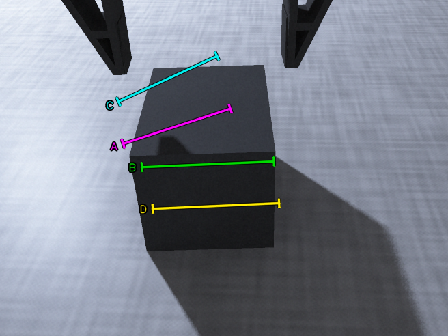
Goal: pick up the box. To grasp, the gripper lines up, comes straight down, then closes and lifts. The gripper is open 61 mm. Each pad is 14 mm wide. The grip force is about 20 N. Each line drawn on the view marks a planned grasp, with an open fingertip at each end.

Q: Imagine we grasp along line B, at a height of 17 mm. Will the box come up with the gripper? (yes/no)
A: yes
